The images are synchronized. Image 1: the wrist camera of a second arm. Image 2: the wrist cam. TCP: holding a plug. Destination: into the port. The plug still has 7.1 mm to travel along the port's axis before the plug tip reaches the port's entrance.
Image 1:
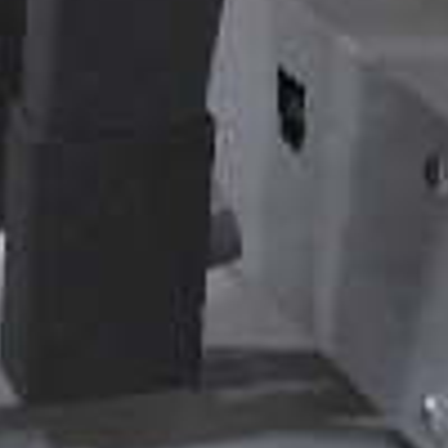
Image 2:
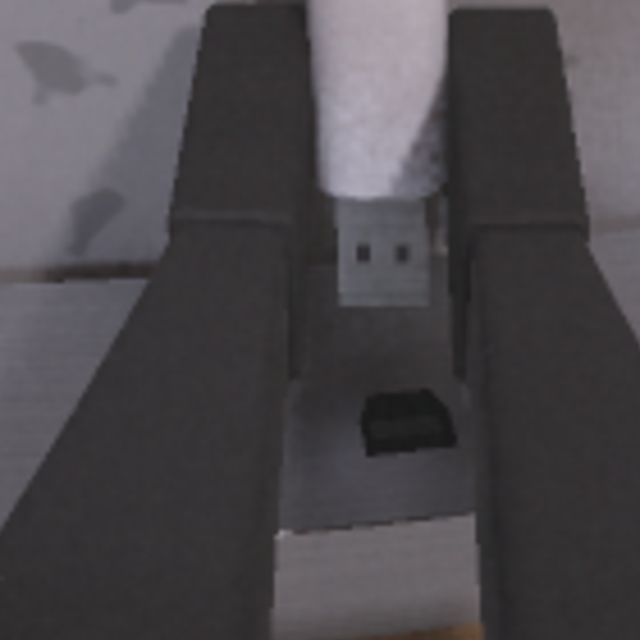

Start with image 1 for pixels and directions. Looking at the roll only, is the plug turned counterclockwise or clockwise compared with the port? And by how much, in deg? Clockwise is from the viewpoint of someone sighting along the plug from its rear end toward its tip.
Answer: Clockwise, 9°
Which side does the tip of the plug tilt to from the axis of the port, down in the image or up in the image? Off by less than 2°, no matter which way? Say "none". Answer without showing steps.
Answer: Up
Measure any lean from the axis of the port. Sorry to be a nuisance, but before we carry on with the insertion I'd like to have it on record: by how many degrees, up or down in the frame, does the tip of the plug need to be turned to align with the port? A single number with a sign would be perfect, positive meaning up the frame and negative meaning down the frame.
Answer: -15°
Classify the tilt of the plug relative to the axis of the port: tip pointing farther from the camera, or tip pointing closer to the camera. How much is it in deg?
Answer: Closer, 6°
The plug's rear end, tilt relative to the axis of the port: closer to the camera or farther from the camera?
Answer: Farther
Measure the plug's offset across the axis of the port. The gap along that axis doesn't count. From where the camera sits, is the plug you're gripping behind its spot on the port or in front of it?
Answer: Behind
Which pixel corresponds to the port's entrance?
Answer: (291, 111)
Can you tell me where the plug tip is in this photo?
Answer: (227, 216)
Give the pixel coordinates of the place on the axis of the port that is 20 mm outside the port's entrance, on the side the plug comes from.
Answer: (106, 128)
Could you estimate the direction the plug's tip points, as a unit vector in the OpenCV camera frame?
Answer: [0.90, -0.33, 0.26]
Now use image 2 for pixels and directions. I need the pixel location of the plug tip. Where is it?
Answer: (383, 290)
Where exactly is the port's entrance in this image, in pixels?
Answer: (405, 421)
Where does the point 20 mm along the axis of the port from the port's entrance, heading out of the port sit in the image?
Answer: (409, 264)
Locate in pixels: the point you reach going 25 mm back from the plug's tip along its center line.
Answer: (378, 42)
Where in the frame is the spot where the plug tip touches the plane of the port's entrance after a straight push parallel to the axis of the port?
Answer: (383, 342)
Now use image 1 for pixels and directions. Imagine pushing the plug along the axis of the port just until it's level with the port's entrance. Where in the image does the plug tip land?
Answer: (291, 209)
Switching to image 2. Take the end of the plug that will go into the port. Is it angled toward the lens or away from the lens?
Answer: Toward the lens
